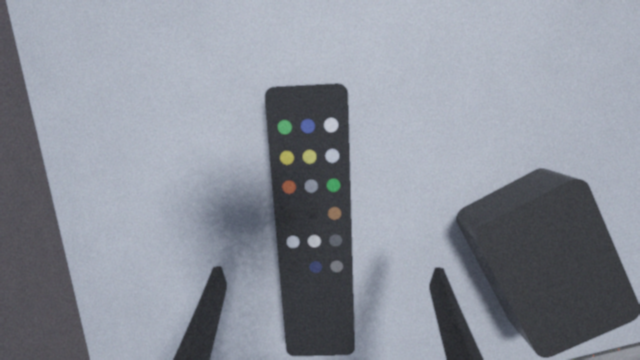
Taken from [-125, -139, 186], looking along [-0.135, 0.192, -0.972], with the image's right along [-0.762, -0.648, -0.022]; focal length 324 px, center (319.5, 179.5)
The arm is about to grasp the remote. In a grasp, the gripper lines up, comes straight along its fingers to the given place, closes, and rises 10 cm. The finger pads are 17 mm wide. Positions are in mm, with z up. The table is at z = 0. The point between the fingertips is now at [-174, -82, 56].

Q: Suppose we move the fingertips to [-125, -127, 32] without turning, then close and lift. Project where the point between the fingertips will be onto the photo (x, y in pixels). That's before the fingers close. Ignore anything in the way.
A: [309, 122]

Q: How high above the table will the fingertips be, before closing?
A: 32 mm

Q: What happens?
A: The fingers miss it, and close on air.

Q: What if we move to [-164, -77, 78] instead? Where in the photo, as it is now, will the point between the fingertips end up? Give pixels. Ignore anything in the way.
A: [298, 301]

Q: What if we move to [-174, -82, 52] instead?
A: [327, 270]

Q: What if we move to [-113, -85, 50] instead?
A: [224, 180]

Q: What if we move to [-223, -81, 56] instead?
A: [404, 339]

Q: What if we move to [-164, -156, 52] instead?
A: [426, 134]

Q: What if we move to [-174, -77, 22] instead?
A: [321, 249]

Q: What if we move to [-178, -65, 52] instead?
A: [309, 302]
